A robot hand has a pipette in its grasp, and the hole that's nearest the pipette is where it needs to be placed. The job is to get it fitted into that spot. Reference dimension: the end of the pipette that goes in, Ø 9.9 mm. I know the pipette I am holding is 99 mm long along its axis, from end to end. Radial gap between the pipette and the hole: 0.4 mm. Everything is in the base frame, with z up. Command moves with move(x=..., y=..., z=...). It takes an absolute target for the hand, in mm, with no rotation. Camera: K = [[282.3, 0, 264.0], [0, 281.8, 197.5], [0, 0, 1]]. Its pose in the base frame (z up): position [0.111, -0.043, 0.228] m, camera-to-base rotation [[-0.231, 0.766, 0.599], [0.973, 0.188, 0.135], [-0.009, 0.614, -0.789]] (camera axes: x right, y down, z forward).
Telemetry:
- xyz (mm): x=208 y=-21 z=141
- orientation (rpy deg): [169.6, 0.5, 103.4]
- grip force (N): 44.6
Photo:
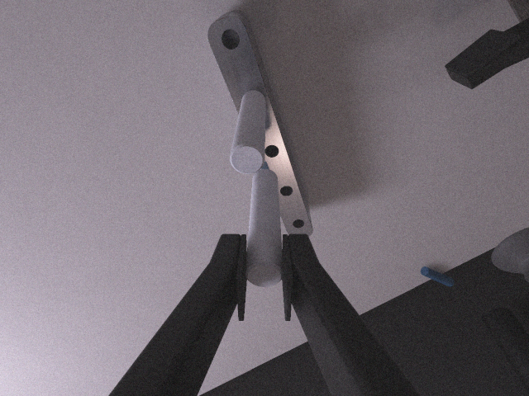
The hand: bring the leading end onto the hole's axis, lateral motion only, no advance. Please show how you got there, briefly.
Now at x=208 y=-21 z=141
Move by x=-1 y=5 z=0
x: 208 - 1 = 207
y: -21 + 5 = -16
z: 141 + 0 = 141
Final answer: move(x=207, y=-16, z=141)
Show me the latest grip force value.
44.6 N
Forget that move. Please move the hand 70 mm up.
move(x=208, y=-21, z=211)
